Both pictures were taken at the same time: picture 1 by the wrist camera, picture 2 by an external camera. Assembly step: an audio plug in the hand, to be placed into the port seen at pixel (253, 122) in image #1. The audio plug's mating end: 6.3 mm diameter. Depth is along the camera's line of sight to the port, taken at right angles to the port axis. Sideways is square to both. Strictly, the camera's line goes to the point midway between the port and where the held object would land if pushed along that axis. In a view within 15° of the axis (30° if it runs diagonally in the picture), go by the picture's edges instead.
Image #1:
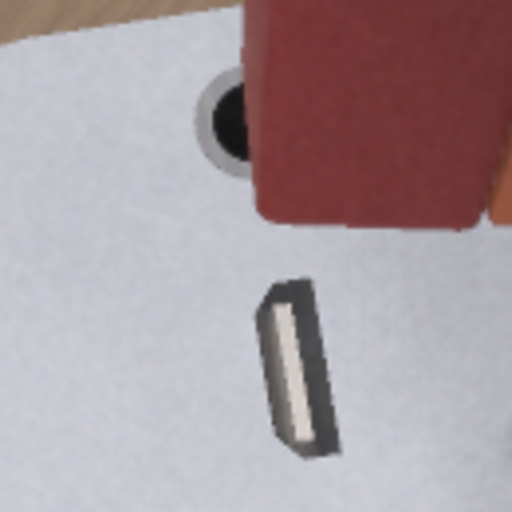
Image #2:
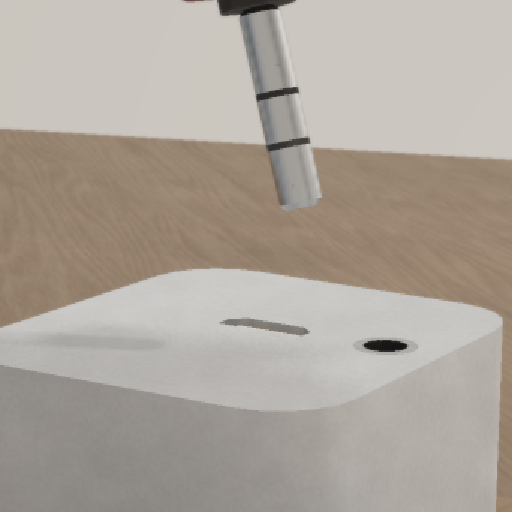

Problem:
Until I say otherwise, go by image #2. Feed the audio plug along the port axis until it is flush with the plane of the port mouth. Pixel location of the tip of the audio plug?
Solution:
x=300, y=346

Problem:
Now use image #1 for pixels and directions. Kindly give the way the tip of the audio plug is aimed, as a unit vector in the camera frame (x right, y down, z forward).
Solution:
[0.01, -0.25, 0.97]

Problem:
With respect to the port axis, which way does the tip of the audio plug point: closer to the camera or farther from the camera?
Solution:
Farther

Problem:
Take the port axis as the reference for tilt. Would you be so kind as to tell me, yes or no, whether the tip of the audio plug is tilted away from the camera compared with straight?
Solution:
Yes

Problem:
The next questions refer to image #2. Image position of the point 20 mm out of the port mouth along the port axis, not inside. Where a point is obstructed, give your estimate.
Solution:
x=389, y=216

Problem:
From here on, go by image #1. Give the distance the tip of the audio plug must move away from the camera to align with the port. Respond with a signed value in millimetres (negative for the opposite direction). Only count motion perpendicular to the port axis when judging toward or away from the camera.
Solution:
+3.9

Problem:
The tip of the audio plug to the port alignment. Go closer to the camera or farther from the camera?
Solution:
Farther

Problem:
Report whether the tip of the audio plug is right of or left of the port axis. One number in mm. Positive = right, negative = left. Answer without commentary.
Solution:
+12.1

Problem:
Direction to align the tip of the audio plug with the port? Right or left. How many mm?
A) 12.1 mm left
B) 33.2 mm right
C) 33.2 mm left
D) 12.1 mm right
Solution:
A

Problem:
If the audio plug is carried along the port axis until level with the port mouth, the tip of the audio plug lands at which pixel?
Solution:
x=361, y=233

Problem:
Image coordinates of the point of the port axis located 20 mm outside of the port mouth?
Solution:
x=296, y=10

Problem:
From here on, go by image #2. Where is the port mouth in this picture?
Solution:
x=385, y=346

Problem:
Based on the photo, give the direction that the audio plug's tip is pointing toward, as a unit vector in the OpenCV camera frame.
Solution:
[0.21, 0.98, 0.04]

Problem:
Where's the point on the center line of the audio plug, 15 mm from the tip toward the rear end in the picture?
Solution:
x=280, y=108

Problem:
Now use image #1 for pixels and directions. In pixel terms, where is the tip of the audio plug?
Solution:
x=433, y=138

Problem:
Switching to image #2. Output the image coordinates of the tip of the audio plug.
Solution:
x=302, y=208

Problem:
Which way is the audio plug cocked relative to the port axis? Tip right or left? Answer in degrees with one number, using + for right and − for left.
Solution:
+13
